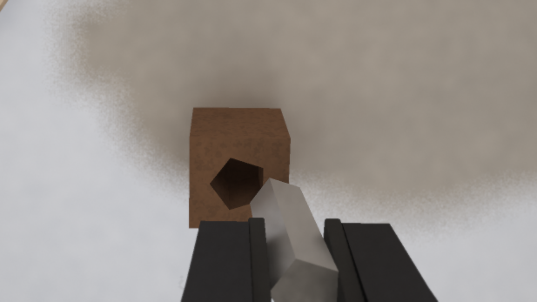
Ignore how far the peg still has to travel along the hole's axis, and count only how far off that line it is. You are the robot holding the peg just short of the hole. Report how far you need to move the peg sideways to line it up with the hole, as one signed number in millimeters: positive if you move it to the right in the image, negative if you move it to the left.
-5.6 mm

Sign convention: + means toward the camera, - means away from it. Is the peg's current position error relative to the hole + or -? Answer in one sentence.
The error is -.

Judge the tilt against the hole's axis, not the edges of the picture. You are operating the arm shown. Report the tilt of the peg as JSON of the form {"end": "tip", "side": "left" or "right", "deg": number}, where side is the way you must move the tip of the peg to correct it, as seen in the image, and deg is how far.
{"end": "tip", "side": "right", "deg": 2}

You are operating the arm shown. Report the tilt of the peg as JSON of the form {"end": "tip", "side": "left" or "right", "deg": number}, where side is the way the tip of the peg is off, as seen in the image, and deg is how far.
{"end": "tip", "side": "left", "deg": 2}

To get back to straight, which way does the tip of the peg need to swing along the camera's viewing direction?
Toward the camera

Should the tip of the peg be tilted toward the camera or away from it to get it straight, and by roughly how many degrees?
Toward the camera, 5°

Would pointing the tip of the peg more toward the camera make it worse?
No
